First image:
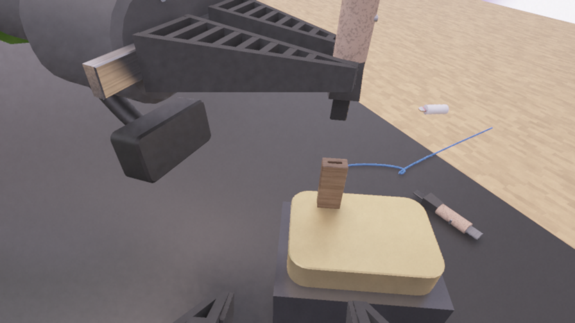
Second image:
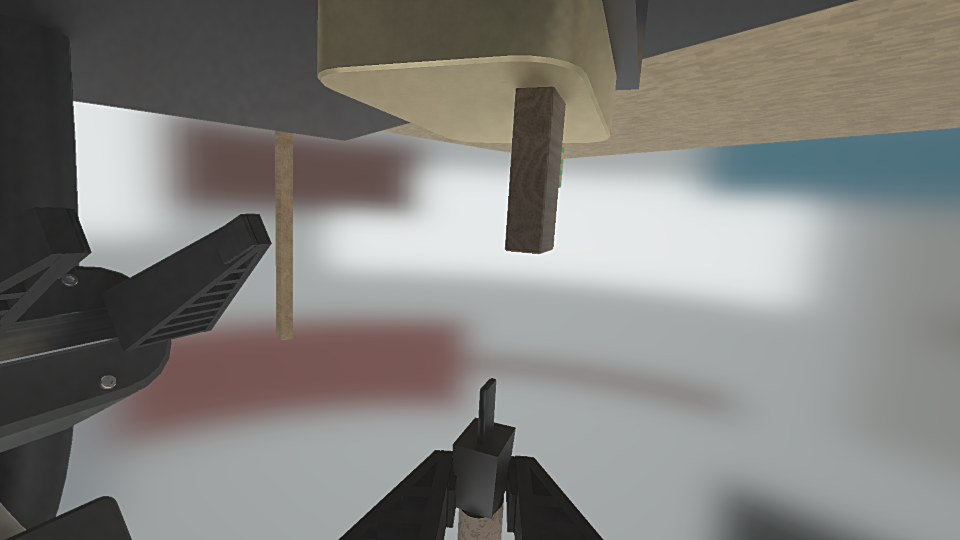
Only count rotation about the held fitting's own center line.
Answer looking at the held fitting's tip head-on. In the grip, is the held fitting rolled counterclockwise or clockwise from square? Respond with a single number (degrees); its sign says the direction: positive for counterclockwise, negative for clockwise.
-19

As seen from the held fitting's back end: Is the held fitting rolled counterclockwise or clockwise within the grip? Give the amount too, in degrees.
19° counterclockwise
